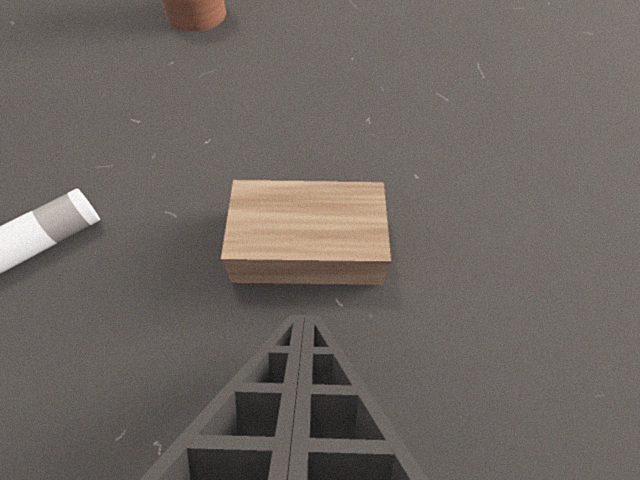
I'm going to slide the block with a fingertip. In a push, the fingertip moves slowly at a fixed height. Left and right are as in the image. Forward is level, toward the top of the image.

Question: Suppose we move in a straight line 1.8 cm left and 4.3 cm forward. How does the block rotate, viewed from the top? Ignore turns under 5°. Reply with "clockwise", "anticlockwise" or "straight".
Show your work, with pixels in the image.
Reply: The push goes from [304, 327] to [263, 224].
In the image, it goes mostly up.
The center of mass is at [307, 232]. Projected to the push's height, it's at [307, 226].
The push's line passes left of the center of mass.
Pushing up, left of the center of mass, turns it clockwise.
Answer: clockwise

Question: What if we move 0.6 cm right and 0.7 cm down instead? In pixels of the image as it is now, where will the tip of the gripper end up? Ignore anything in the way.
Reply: [321, 334]

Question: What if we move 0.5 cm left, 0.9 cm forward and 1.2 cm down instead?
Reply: [293, 314]

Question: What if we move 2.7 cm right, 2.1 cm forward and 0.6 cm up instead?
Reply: [378, 267]
